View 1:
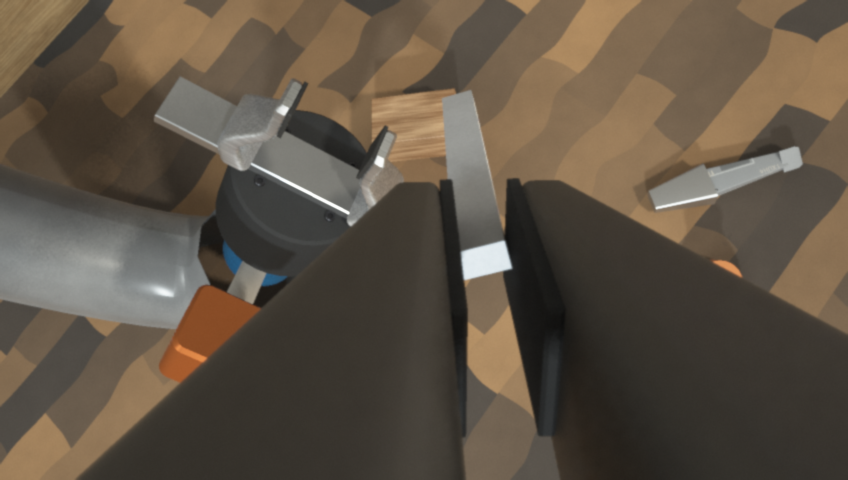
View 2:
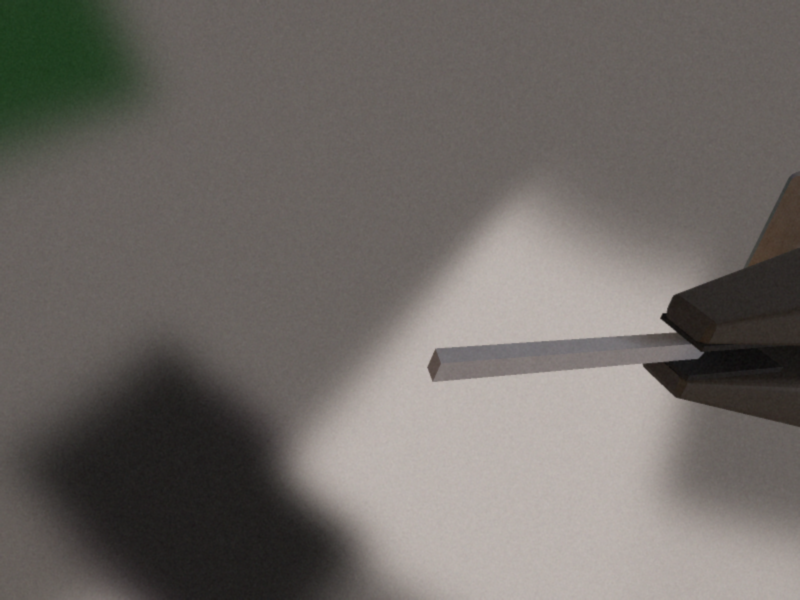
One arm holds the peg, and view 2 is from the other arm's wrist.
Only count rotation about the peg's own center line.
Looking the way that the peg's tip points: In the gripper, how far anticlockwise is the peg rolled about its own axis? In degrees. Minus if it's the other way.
15
